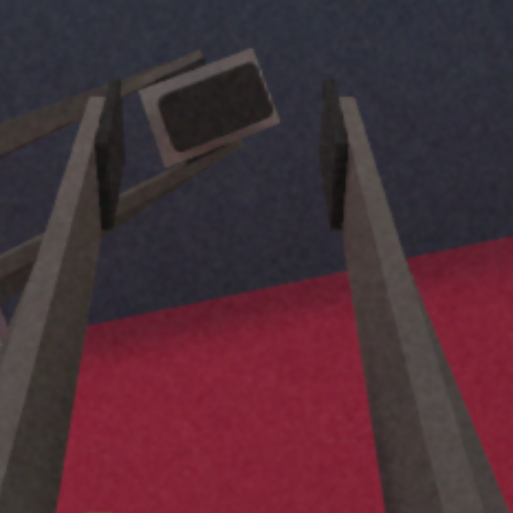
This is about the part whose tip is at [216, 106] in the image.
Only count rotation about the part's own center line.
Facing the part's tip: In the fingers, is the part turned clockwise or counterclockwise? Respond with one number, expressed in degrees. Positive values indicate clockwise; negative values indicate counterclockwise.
5
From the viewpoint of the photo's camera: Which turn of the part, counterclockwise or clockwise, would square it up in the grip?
counterclockwise
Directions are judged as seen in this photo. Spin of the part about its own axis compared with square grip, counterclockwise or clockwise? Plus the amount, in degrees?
clockwise, 5 degrees
